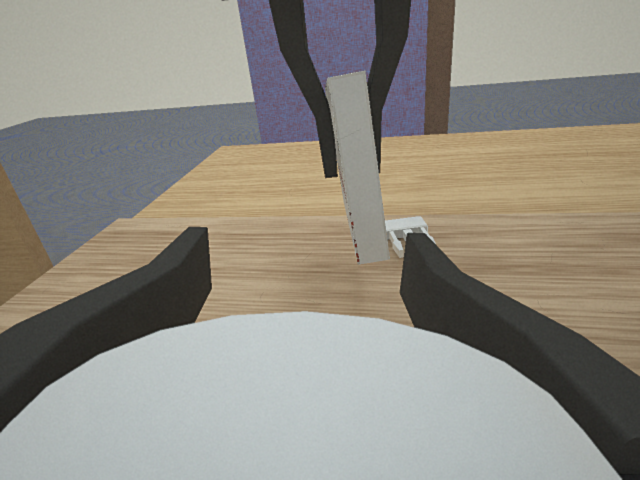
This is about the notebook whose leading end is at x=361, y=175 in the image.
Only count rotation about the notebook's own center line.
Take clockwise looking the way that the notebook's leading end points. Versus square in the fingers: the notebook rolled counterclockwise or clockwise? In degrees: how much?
5° clockwise
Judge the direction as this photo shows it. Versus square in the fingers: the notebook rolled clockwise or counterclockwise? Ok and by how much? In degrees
5° counterclockwise
